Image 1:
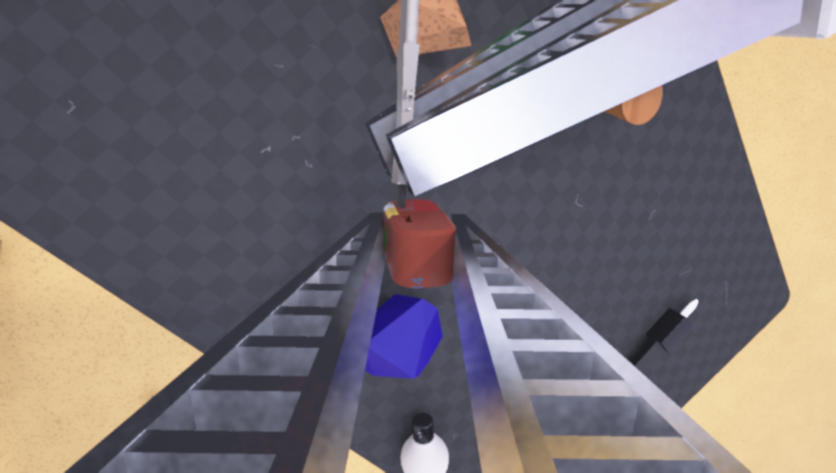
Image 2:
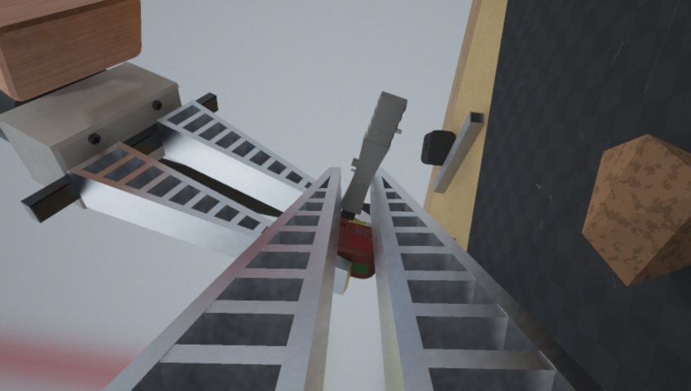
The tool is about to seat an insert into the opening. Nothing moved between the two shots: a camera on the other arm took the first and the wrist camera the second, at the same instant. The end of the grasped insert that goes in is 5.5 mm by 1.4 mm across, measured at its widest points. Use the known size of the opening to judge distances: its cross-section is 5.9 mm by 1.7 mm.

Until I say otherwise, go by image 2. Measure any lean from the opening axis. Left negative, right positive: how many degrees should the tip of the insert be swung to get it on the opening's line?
10°
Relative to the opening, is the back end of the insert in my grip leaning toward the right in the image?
Yes
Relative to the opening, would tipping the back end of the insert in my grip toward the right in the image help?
No
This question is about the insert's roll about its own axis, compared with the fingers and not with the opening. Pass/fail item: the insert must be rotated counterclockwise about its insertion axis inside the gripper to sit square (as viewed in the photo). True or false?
True
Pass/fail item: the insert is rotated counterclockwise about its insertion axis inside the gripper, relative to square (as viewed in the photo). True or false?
False
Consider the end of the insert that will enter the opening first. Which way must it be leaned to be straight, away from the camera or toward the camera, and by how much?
Toward the camera, 6°
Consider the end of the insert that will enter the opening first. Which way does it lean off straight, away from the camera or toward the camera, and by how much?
Away from the camera, 6°
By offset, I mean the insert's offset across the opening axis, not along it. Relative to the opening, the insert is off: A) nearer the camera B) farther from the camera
B
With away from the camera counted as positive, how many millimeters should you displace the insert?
-0.9 mm
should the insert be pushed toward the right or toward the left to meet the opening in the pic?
toward the left
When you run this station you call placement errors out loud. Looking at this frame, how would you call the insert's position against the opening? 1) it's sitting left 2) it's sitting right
2
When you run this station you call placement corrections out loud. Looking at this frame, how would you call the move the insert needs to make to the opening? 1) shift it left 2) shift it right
1
